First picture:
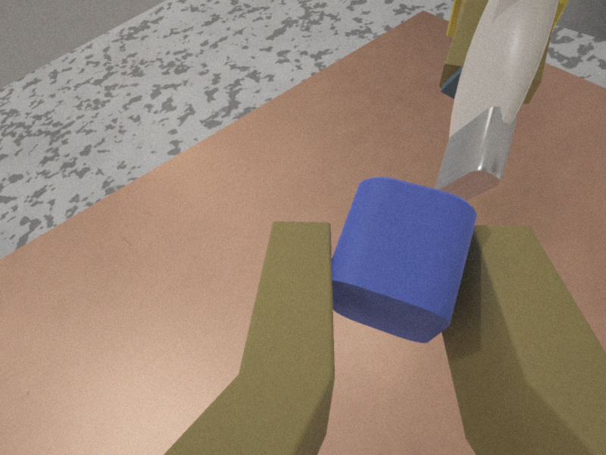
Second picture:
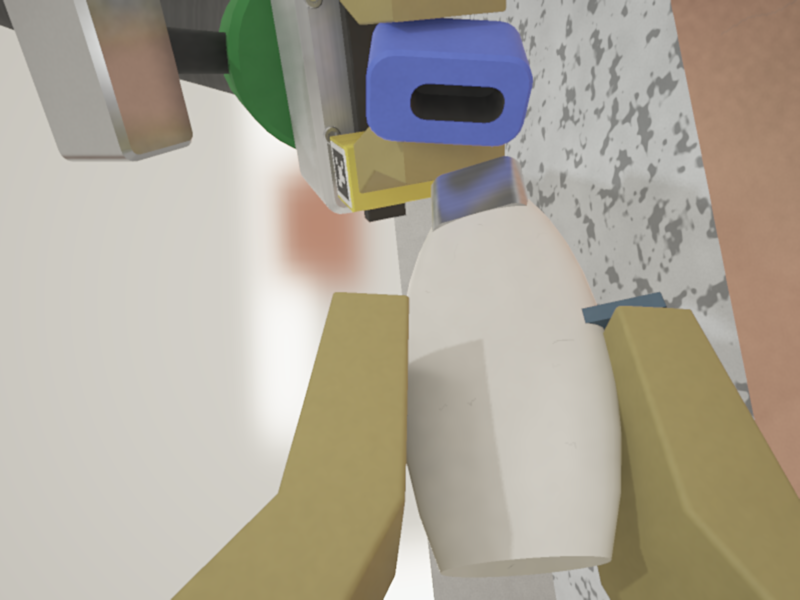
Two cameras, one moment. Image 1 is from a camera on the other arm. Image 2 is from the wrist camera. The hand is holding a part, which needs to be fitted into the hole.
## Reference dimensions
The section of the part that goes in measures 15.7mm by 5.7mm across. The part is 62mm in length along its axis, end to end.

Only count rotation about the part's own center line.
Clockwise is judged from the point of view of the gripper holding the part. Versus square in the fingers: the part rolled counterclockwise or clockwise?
Counterclockwise
